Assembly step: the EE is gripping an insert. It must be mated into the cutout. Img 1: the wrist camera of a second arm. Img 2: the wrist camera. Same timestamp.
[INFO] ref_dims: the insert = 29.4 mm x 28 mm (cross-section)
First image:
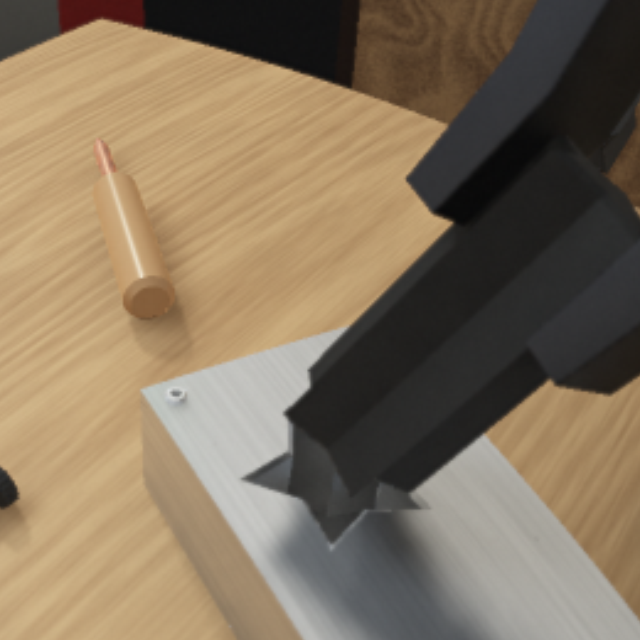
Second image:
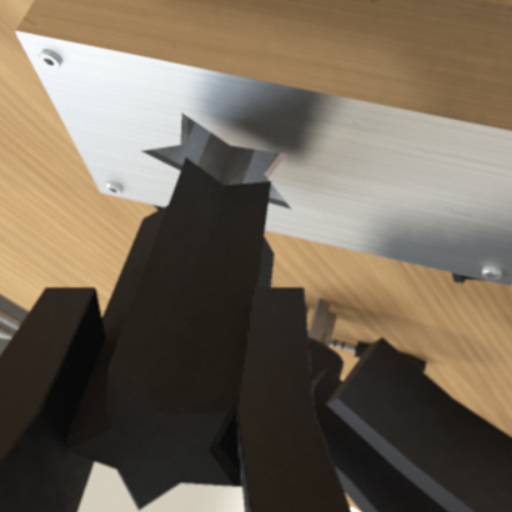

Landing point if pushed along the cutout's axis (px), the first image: [335, 480]
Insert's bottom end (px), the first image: [343, 440]
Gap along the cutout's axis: 10.7 mm
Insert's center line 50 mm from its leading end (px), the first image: [548, 254]
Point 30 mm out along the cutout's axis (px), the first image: [362, 349]
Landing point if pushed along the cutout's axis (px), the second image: [231, 175]
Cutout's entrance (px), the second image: [221, 168]
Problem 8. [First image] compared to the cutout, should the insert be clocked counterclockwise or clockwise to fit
clockwise
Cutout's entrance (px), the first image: [339, 470]
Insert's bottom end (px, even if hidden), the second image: [215, 215]
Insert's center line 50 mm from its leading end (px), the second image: [175, 377]
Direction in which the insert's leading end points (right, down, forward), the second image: [0.00, -0.52, 0.85]
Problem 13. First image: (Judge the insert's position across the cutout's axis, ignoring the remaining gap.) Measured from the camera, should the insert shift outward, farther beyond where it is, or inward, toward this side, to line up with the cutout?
Outward
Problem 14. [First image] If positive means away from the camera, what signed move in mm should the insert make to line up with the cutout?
+2.6 mm
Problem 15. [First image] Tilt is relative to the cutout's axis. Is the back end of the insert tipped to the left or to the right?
right
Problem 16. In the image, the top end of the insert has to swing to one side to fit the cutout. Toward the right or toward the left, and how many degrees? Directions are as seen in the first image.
Toward the left, 31°
